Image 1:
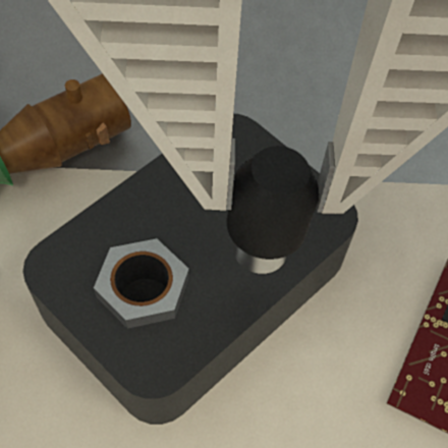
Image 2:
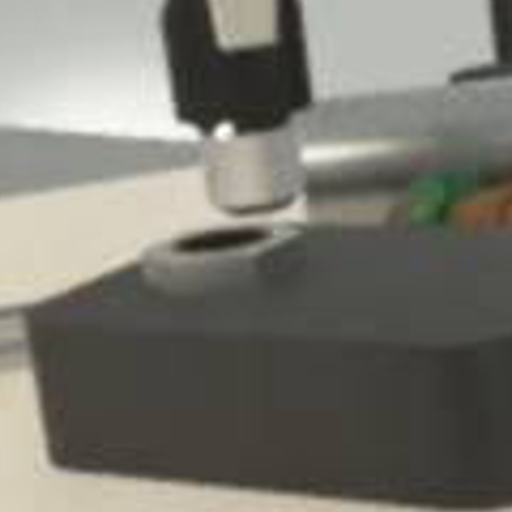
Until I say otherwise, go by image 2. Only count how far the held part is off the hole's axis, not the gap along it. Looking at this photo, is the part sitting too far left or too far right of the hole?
It's sitting too far right.

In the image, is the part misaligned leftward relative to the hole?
No

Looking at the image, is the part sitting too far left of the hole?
No

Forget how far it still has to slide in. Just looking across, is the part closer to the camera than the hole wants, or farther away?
closer

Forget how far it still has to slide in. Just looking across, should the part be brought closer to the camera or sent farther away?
farther away

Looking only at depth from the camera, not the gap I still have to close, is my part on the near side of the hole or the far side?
It's on the near side.

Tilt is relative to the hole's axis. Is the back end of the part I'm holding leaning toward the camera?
Yes.

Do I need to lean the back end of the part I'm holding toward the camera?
No.
